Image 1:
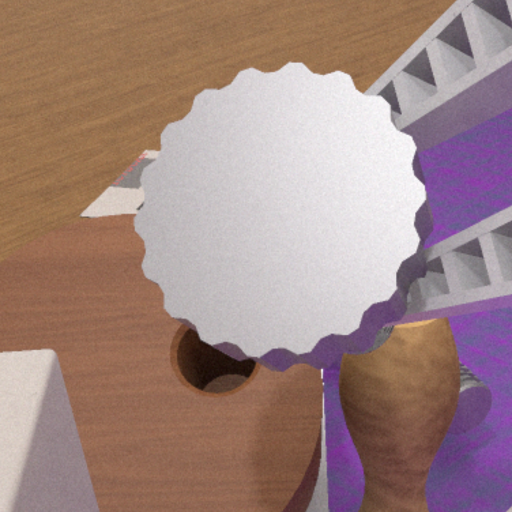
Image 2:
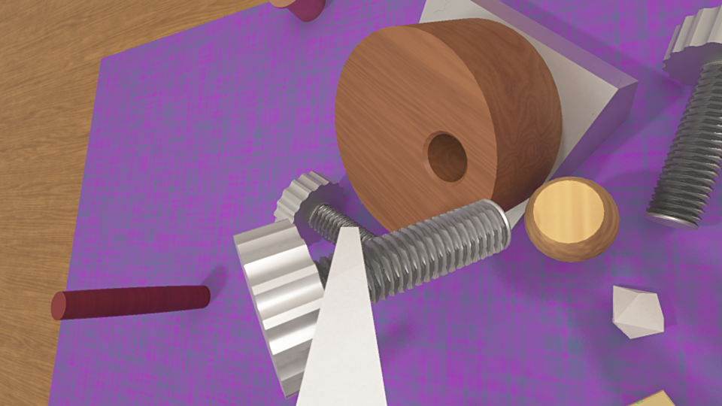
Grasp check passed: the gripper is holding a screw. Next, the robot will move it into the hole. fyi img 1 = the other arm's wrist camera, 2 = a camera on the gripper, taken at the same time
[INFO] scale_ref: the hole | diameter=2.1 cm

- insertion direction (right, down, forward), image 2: [0.76, -0.32, 0.56]
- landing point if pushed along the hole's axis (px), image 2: [513, 212]
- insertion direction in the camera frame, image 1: [0.04, 0.24, 0.97]
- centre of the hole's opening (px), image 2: [444, 159]
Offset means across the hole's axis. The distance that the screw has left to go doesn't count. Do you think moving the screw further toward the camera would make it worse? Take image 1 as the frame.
No
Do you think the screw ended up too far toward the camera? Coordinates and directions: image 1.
No
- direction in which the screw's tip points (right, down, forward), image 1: [0.24, 0.06, 0.97]
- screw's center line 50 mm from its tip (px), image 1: [317, 264]
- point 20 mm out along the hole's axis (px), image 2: [410, 172]
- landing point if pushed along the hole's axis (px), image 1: [355, 336]
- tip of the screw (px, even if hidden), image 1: [357, 316]
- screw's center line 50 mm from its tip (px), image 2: [367, 272]
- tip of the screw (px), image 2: [493, 224]
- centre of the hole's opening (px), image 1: [216, 352]
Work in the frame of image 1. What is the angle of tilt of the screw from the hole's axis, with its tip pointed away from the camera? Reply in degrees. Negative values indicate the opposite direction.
9
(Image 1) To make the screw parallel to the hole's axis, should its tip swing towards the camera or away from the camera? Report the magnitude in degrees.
towards, 9 degrees
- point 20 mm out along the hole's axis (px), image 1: [208, 323]
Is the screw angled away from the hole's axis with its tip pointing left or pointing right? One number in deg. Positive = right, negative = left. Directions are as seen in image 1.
12
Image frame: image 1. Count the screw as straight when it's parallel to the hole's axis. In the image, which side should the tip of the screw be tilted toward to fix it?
Left
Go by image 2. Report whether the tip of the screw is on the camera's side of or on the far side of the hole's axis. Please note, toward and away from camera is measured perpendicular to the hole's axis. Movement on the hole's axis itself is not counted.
camera's side
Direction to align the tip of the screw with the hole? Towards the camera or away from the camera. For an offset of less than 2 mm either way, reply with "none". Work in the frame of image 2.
away
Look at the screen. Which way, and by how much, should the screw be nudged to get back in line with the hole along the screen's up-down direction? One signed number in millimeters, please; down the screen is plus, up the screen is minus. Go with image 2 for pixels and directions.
-31 mm
